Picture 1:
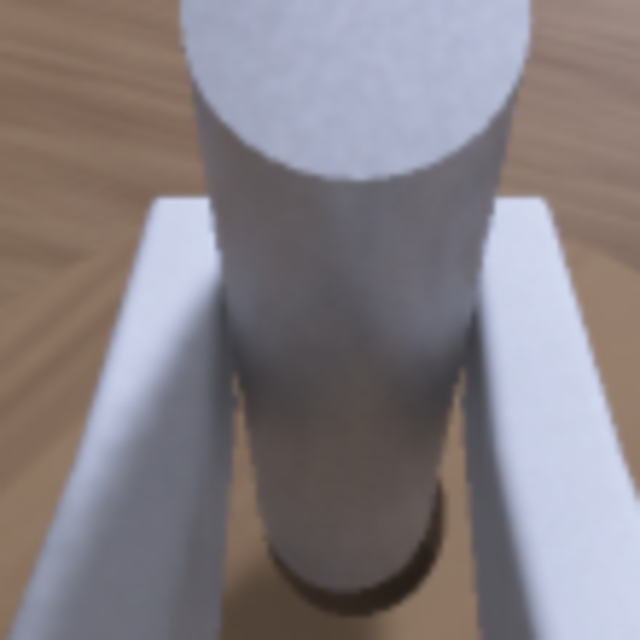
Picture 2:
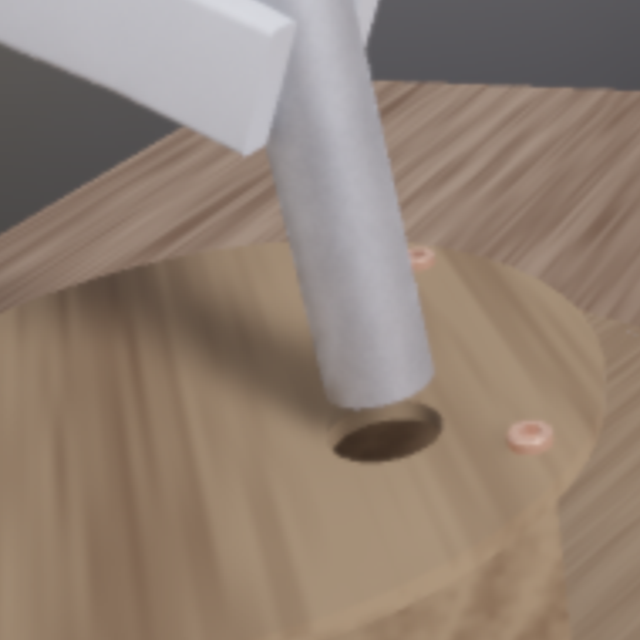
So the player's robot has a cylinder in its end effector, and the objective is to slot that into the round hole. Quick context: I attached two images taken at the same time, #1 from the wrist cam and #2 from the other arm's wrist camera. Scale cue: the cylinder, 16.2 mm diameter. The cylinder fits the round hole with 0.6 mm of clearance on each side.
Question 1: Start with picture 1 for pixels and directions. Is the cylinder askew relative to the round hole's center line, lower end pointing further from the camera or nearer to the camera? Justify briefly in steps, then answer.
If it were straight, the cylinder would be seen about 16° from end-on
It's seen about 11° from end-on
Its tail end leans 16 - 11 = 5° nearer to the camera, so its lower end points further from the camera
So: further
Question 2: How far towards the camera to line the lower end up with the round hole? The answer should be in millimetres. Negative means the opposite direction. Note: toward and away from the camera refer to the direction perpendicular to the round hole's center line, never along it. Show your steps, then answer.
Picture 1: lower end at (345, 487), round hole at (354, 510)
Picture 2: lower end at (379, 381), round hole at (385, 430)
Let g be the gap along the axis, d the offset away from picture 1's camera, and s the offset to the right in picture 1
s ≈ -1.0 mm
In picture 1 it looks 1.7 mm out along the axis: 0.27 g + 0.96 d + 0.01 s = 1.7
In picture 2 it looks 7.2 mm out along the axis: 0.87 g - 0.31 d - 0.39 s = 7.2
Solving: g = 7.7 mm, d = -0.4 mm
So: -0.4
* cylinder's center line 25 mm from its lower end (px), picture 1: (346, 418)
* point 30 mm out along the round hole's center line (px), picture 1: (360, 396)
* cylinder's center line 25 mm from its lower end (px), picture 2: (344, 225)
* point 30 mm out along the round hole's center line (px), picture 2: (357, 247)
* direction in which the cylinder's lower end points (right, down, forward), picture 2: [0.16, 0.93, 0.33]
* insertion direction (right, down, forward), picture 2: [0.09, 0.92, 0.37]
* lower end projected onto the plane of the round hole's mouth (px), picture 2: (386, 427)
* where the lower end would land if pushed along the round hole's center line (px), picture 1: (344, 514)
